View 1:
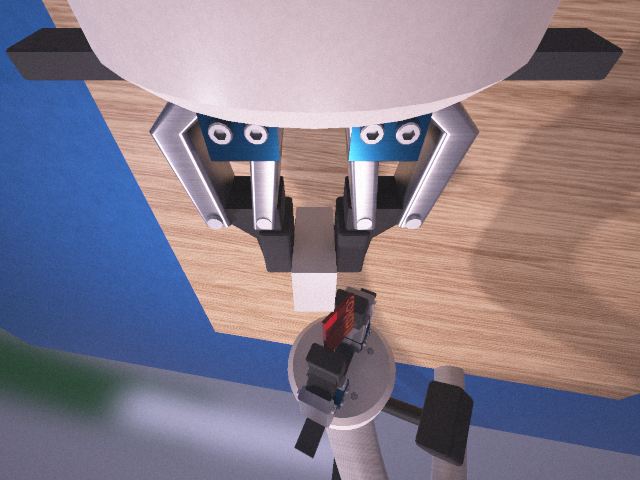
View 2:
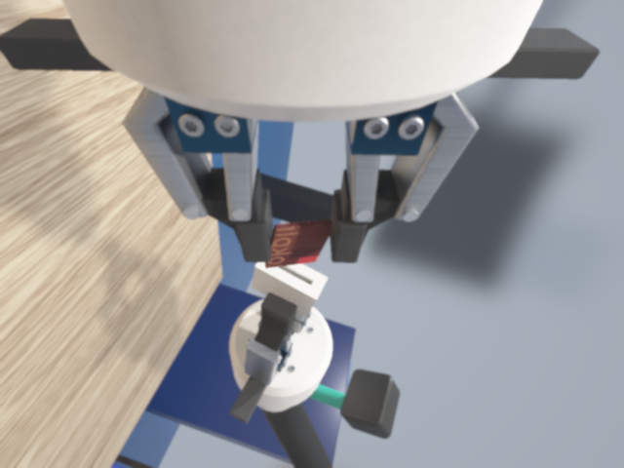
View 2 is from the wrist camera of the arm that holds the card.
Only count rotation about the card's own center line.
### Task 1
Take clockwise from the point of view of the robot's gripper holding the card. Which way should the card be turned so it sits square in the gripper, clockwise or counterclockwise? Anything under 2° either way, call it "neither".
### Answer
clockwise
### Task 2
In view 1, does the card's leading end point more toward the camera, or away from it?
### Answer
toward
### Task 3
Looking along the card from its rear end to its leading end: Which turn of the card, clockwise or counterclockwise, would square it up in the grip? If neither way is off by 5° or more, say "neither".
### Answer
clockwise
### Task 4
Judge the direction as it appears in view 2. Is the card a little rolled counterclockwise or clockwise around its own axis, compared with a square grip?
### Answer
counterclockwise
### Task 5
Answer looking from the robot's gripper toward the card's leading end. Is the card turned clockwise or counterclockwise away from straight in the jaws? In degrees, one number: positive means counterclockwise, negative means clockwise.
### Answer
15
